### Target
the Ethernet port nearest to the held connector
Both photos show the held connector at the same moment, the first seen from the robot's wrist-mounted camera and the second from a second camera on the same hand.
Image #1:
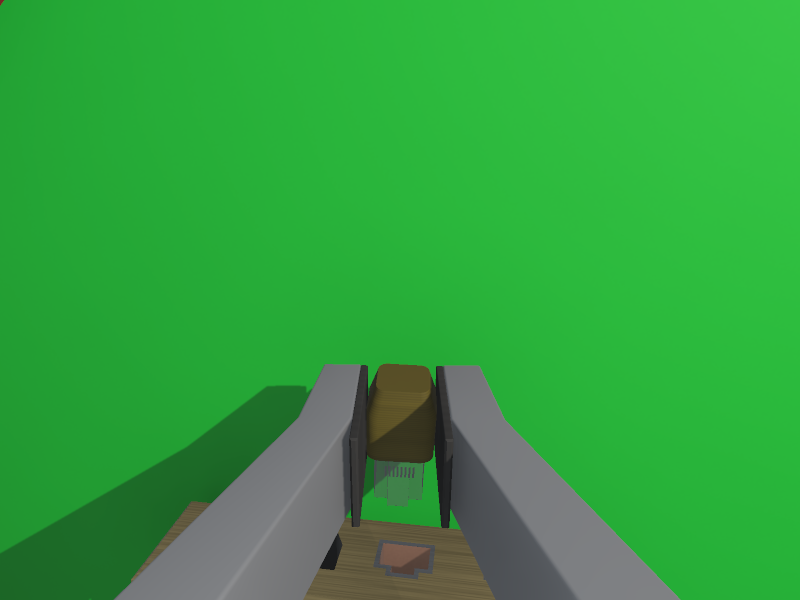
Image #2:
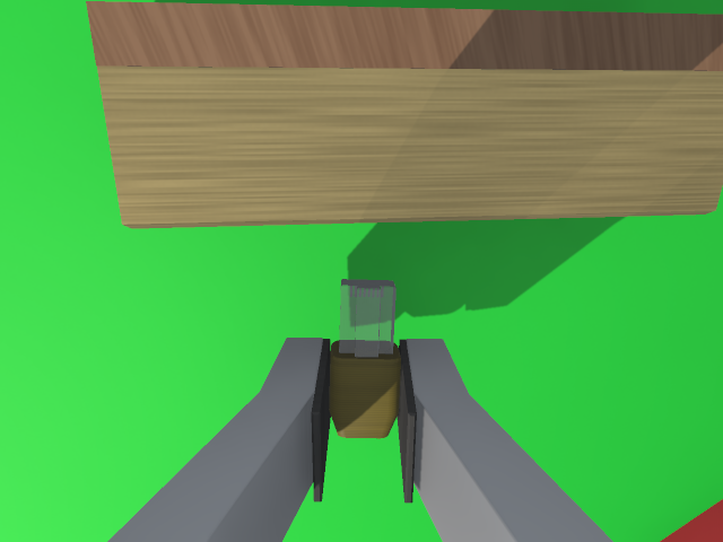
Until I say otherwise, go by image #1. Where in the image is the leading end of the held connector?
(398, 488)

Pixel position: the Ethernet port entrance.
(405, 556)

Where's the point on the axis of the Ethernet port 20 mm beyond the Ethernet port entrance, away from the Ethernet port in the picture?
(406, 489)

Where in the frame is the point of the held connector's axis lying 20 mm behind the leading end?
(401, 426)

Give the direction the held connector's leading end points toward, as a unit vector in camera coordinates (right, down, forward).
[-0.03, 0.88, 0.48]

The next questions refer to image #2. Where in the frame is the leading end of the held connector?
(368, 282)

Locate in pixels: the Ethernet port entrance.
(359, 200)

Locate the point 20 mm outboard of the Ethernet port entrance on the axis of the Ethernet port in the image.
(358, 291)

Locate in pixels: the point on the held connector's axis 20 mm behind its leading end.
(364, 370)

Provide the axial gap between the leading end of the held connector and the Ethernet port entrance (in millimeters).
19 mm

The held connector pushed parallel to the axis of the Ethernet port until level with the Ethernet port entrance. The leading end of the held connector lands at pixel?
(369, 197)

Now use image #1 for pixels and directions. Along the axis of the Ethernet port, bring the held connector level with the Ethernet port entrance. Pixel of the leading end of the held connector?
(397, 550)

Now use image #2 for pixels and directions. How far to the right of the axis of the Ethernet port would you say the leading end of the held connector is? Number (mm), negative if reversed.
2

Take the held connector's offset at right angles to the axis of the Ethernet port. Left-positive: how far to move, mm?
2 mm

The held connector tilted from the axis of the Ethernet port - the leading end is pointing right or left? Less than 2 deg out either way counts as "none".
none

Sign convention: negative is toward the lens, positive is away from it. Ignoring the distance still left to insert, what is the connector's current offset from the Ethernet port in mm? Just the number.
2

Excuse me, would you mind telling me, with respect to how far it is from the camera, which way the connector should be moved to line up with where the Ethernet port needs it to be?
Nearer the camera

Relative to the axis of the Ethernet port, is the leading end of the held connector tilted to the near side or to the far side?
Far side

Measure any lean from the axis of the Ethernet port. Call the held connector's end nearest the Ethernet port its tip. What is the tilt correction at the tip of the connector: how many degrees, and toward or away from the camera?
11° toward the camera

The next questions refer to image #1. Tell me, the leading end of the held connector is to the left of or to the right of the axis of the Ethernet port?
Left

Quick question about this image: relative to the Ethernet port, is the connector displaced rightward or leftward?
It's displaced leftward.

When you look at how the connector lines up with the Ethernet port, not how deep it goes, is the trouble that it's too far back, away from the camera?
Yes

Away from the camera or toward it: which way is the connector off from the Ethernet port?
away
